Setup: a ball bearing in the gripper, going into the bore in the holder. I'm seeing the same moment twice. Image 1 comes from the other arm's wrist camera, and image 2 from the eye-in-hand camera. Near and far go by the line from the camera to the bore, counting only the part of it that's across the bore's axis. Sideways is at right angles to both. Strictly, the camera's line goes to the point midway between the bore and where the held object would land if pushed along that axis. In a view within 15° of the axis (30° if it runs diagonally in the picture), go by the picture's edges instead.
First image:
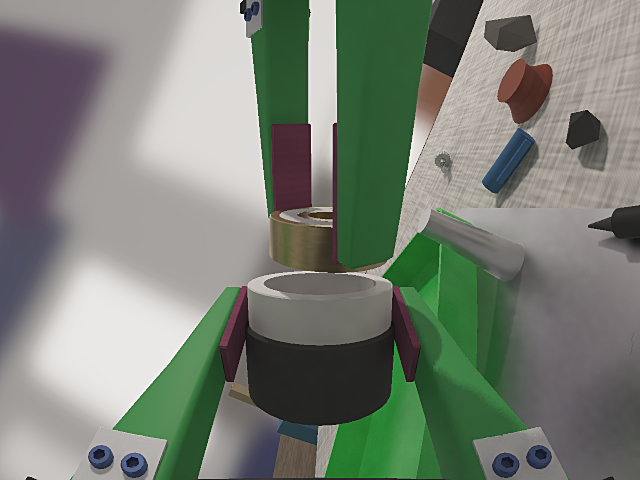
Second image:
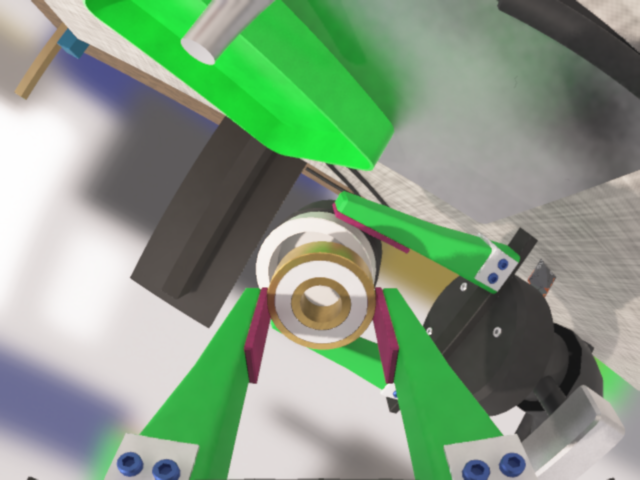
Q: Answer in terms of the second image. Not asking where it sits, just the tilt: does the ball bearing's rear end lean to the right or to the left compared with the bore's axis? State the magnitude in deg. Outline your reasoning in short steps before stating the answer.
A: Leading end at (322, 289)
10 mm back along its center line: (321, 301)
If it were straight, that would be at (316, 299)
The difference has a component of 4.5 px to the right
At about 2.84 px/mm, that's 4.5 / 2.84 = 1.6 mm
Its rear end leans asin(1.6 / 10) = 9° that way, so its leading end points to the left
Final answer: Right, 9°
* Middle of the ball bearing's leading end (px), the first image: (328, 254)
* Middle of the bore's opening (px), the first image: (320, 282)
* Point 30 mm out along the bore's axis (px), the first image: (320, 194)
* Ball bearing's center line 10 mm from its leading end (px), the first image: (330, 223)
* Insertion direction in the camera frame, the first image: [0.00, 1.00, 0.08]
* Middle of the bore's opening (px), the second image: (312, 277)
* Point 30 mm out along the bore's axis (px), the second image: (291, 308)
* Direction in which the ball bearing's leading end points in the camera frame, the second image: [0.06, -0.30, 0.95]
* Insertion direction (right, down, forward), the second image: [0.21, -0.25, 0.94]
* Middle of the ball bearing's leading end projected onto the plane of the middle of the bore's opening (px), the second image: (328, 279)
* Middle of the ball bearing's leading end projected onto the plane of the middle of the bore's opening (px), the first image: (328, 285)
